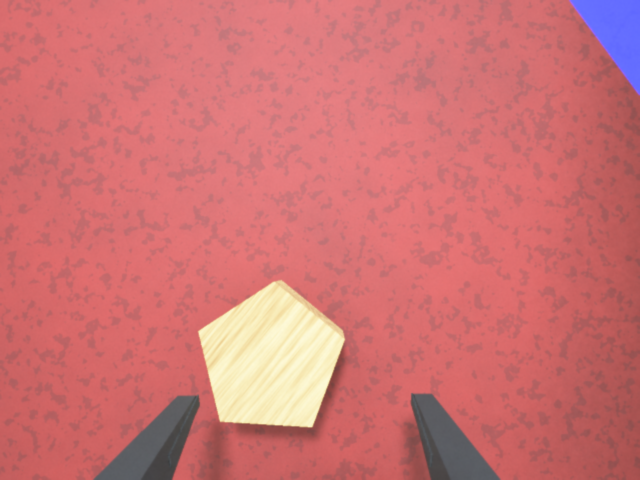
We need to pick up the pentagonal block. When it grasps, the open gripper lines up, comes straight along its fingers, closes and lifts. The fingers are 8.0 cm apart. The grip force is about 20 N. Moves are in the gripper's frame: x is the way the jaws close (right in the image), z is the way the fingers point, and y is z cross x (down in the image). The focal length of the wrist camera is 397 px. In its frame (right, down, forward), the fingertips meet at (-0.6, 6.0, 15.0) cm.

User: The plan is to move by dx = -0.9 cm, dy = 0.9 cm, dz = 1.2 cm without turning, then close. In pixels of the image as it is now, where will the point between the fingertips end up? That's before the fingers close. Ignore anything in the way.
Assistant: (285, 399)

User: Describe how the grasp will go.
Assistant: It's held firmly, and lifts cleanly.
